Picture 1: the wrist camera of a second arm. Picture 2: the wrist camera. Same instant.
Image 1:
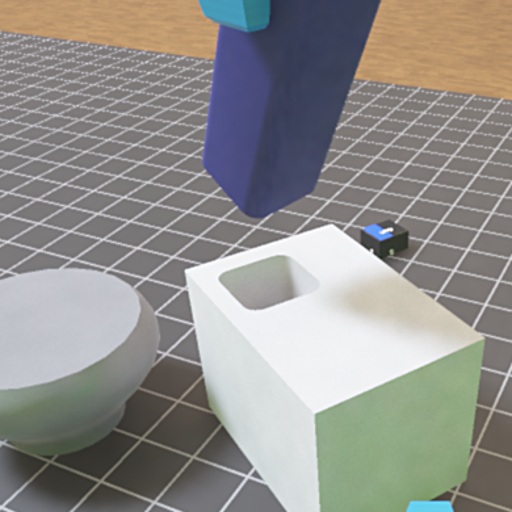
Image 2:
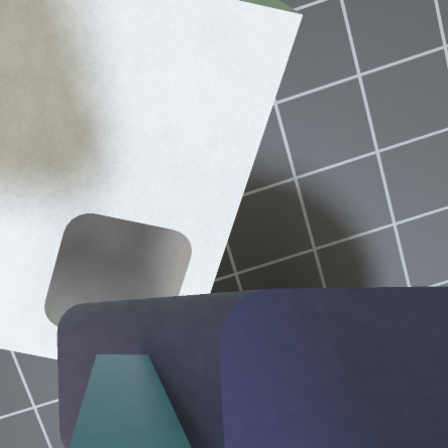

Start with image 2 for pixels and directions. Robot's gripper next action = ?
Swing the held piece's rear end 13° to the left and 27° further from the camera, pivoting on its leading end. Turn it 12° clockwise, as seen from its rear end. Shift the held piece 2 mm to the right and 1 mm nearer to the camera. Then guide it straight in.

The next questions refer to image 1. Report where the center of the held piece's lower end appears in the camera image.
(260, 172)

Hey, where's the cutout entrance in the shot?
(268, 281)

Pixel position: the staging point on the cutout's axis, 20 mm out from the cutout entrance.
(263, 225)

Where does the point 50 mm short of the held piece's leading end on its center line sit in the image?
(293, 32)

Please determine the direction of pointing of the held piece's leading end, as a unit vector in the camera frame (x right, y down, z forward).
[-0.27, 0.43, 0.86]

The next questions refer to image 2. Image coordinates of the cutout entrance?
(117, 279)

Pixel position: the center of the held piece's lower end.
(134, 380)

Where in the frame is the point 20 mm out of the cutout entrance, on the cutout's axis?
(130, 327)

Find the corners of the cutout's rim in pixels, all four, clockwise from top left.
(70, 208), (198, 234), (162, 347), (38, 323)

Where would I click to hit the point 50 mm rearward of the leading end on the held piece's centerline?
(238, 406)

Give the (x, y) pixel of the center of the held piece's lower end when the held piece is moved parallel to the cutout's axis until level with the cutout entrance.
(109, 284)

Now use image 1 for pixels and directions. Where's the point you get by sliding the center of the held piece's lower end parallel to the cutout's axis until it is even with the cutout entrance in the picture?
(270, 277)

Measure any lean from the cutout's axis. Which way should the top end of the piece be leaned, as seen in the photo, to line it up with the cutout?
Left

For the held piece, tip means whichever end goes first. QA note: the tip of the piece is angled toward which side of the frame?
Left

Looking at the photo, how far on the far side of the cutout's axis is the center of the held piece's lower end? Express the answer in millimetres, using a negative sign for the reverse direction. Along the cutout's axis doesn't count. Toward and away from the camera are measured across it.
2

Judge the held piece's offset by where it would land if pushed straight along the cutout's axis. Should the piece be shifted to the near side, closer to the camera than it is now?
Yes

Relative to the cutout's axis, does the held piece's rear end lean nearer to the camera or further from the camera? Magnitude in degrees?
nearer, 27°
